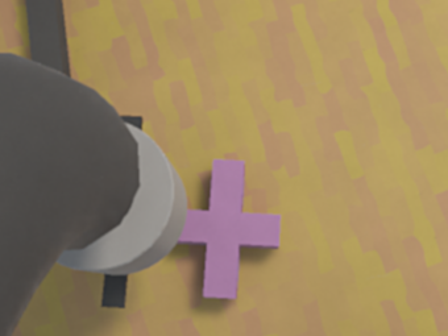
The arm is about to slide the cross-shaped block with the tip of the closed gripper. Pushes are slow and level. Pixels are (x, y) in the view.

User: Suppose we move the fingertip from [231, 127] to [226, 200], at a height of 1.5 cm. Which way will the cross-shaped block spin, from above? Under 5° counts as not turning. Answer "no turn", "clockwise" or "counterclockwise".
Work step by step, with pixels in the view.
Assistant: In the view, it goes mostly down.
The center of mass is at [225, 229].
The push's line passes through the center of mass.
Pushing down, through the center of mass, slides it with almost no turn.
Answer: no turn
